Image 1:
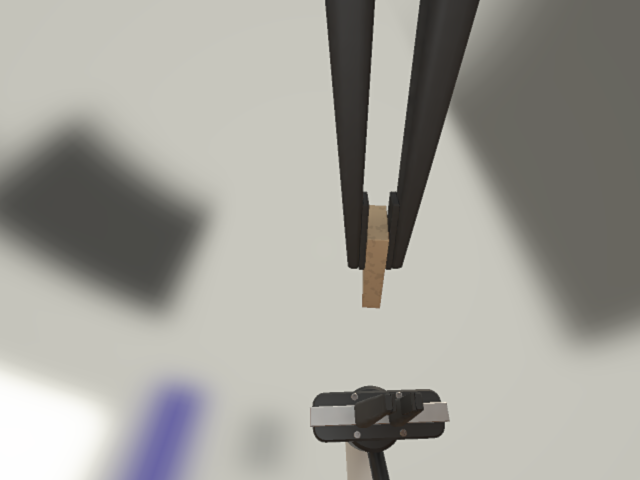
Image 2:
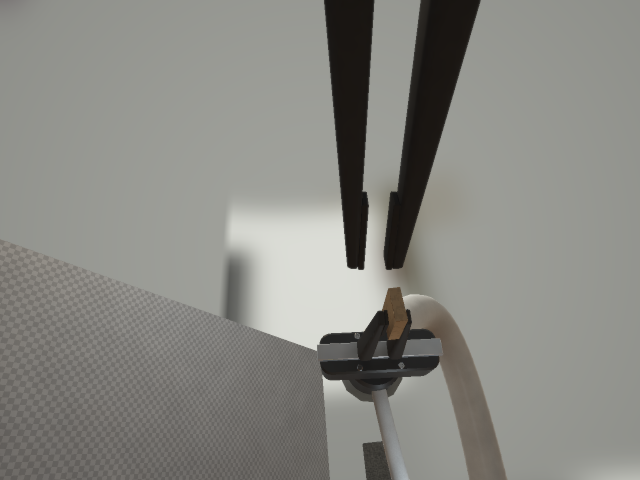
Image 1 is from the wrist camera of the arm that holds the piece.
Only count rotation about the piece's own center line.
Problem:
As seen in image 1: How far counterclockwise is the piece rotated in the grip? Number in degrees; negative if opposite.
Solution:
-4
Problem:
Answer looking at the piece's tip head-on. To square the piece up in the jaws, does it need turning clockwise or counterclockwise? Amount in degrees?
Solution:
4 deg clockwise
